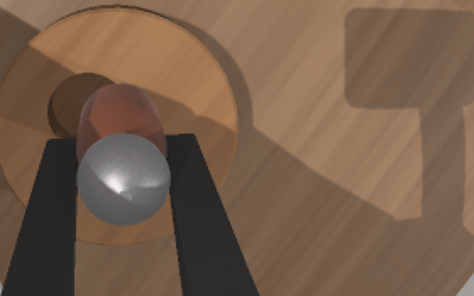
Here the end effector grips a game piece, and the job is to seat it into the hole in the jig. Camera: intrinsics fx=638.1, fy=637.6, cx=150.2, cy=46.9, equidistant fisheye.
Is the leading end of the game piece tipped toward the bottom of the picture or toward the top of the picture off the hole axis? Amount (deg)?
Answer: Up, 2°
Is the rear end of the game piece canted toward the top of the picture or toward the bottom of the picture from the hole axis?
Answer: Down
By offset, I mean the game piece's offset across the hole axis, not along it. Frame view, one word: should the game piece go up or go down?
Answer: up
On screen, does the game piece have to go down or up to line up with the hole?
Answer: Up
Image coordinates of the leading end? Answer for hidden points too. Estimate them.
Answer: (119, 121)
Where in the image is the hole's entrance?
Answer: (88, 113)
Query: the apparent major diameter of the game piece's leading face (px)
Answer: 74 px
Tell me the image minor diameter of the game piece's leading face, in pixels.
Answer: 71 px
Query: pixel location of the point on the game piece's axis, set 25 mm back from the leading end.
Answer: (121, 149)
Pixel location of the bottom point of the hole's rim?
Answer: (88, 152)
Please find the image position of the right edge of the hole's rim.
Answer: (129, 112)
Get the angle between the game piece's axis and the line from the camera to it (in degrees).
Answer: 16°
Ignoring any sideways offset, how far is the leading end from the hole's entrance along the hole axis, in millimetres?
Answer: Unclear from nearly end-on: about 0 to 11 mm. A side view would settle it.
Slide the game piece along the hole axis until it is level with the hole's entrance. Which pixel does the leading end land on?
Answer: (119, 119)
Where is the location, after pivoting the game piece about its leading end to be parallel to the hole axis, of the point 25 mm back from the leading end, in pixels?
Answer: (120, 145)
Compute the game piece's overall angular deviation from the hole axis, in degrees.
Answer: 2°
